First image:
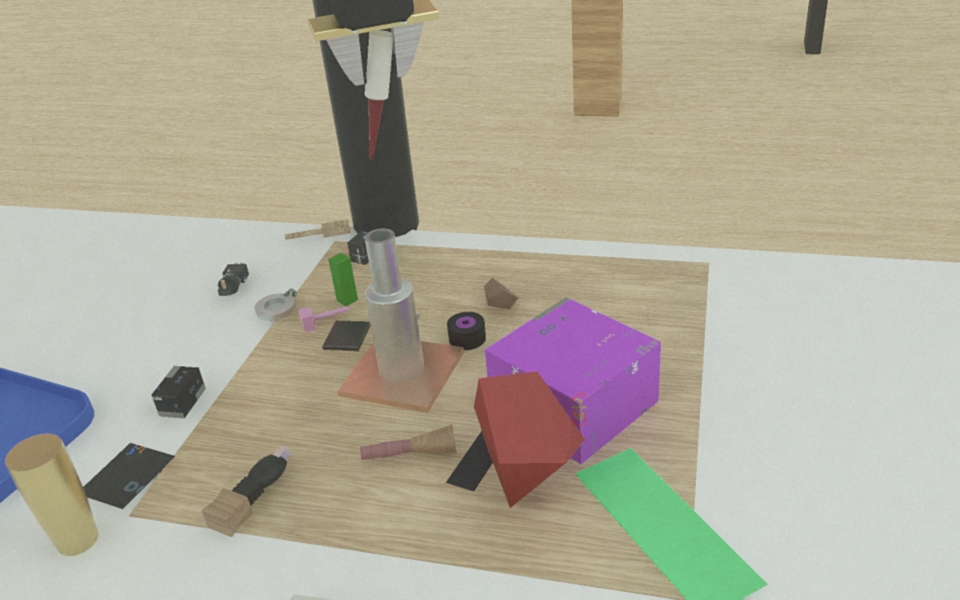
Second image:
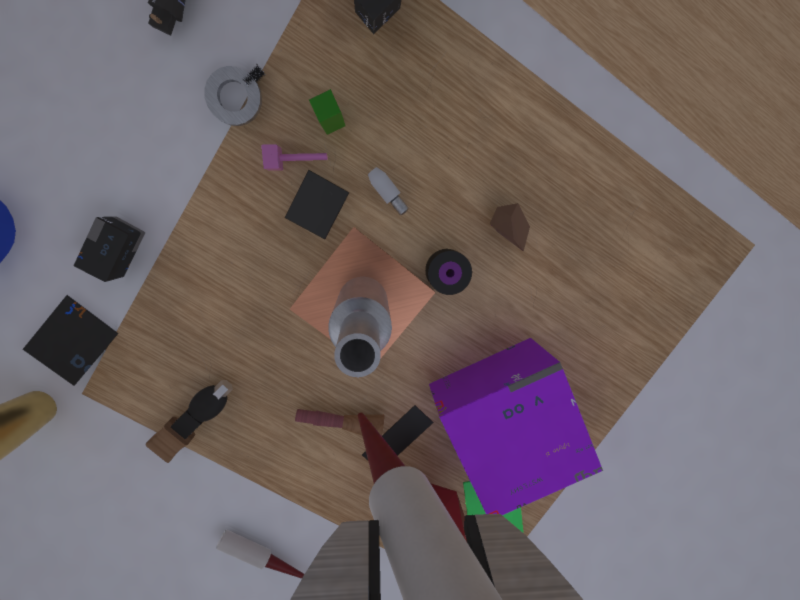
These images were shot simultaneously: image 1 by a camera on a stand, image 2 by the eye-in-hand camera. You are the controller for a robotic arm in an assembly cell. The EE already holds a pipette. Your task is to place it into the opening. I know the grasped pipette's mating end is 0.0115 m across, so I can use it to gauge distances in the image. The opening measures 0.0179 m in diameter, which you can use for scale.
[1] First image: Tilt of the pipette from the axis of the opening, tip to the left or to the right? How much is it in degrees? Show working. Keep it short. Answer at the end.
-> Tip at [371, 158]
50 mm back along its center line: [376, 93]
If it were straight, that would be at [360, 94]
The difference has a component of 16.1 px to the right
At about 1.4 px/mm, that's 16.1 / 1.4 = 11.5 mm
Its rear end leans asin(11.5 / 50) = 13° that way, so its tip points to the left
Answer: Left, 13°
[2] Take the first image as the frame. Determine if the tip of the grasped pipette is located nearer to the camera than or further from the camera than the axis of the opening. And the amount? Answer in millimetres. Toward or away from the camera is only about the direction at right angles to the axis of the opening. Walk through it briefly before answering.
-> The first image: tip at [371, 158], opening at [379, 235]
The second image: tip at [360, 415], opening at [357, 355]
Let g be the gap along the axis, d the offset away from the first image's camera, and s the offset to the right in the first image
s ≈ 3.2 mm
In the first image it looks 57.6 mm out along the axis: 0.88 g + 0.48 d = 57.6
In the second image it looks 21.3 mm out along the axis: 0.33 g - 0.94 d + 0.04 s = 21.3
Solving: g = 65.2 mm, d = 0.4 mm
Answer: Further, 0.4 mm
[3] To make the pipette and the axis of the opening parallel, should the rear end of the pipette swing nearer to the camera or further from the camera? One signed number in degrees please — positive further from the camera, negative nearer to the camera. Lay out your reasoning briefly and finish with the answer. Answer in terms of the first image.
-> Tip at [371, 158]
50 mm back along its center line: [376, 93]
If it were straight, that would be at [360, 94]
The difference has a component of 1.2 px further from the camera
At about 0.48 px/mm, that's 1.2 / 0.48 = 2.5 mm
Its rear end leans asin(2.5 / 50) = 3° that way, so its tip points nearer to the camera
Answer: -3
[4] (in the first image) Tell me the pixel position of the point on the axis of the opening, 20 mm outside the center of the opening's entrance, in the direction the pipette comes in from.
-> [375, 213]
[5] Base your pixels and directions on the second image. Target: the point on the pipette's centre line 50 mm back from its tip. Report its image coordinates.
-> [402, 500]
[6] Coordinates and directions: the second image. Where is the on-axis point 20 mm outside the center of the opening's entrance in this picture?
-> [356, 369]
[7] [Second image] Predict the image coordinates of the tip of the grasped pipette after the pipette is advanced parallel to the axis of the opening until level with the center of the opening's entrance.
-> [363, 355]
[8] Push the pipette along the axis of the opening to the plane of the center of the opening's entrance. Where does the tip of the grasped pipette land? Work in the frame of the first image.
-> [383, 234]
